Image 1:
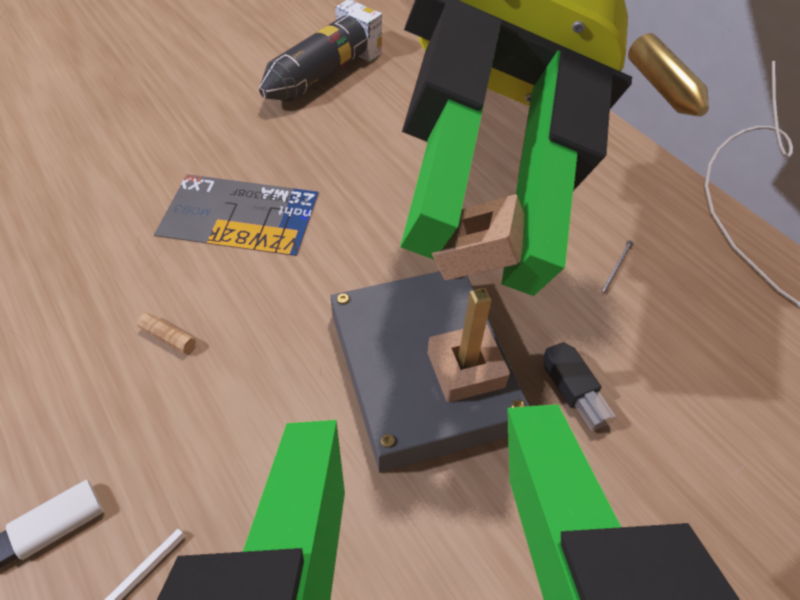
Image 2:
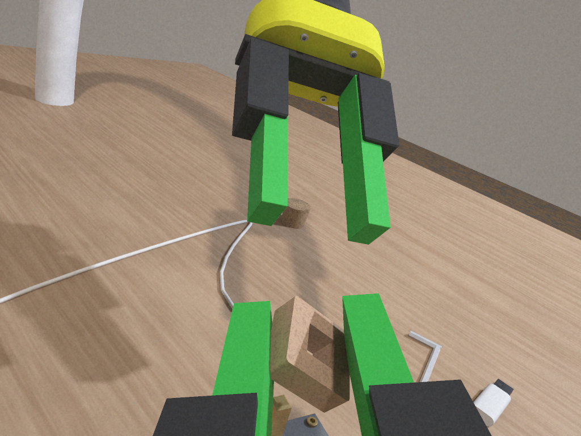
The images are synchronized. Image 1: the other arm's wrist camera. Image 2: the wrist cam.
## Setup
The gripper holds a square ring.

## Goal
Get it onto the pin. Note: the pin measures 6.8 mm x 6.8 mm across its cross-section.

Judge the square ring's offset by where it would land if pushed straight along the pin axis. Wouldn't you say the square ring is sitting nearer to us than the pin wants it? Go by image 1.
No
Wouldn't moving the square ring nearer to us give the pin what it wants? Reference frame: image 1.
Yes
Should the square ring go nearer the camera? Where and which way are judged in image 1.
Yes
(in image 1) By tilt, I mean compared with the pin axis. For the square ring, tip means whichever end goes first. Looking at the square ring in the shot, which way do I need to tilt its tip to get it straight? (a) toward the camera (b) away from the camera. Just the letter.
b
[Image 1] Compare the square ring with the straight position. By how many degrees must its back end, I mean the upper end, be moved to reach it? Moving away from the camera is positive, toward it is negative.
-13°
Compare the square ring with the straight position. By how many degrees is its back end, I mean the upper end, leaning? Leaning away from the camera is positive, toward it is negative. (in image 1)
+13°
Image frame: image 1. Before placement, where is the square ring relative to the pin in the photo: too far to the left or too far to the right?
It's too far to the left.
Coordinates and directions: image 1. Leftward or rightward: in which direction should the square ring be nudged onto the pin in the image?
Rightward
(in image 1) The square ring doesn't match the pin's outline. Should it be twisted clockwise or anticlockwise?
anticlockwise
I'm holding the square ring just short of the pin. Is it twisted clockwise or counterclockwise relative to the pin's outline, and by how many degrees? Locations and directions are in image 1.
Clockwise, 28 degrees.
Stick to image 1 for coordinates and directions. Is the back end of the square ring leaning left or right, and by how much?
Left, 29°
